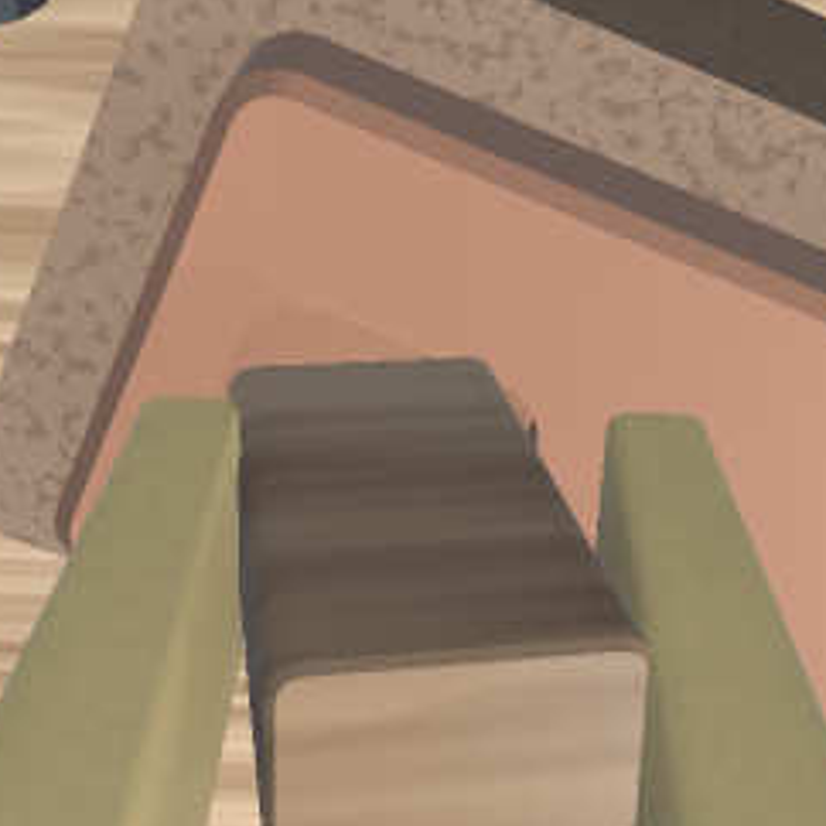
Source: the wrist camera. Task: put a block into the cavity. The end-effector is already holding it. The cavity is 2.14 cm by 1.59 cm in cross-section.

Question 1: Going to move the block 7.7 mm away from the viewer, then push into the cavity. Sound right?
Not yet. Tilt the block's back end 11° to the left and 2° away from the viewer, pivoting on its tip. Roll it 21° clockwise, as seen from its back end. Then make that move, and slide it straight in.
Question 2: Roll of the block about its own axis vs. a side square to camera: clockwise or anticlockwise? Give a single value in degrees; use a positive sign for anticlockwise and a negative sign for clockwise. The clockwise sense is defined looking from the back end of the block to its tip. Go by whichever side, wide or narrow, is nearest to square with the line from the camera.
-16
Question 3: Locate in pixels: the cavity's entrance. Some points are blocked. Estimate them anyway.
(367, 447)
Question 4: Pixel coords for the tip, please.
(361, 435)
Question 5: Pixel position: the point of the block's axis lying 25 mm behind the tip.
(445, 708)
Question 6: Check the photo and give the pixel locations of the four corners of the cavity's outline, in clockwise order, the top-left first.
(261, 287), (560, 407), (465, 597), (177, 487)
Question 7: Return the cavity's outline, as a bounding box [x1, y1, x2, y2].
[177, 287, 560, 597]
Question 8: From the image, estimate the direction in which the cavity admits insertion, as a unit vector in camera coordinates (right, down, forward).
[0.02, -0.29, 0.96]
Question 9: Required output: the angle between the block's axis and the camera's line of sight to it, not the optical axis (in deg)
27°
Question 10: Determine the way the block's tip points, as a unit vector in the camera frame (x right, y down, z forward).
[-0.17, -0.27, 0.95]
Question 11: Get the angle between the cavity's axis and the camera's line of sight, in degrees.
28°
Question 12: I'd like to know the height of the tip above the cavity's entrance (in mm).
13.4 mm
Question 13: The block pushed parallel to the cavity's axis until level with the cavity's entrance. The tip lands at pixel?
(372, 341)
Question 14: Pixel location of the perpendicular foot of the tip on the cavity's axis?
(354, 555)
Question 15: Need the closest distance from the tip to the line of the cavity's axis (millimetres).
7.8 mm
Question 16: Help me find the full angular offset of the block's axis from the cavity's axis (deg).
11°
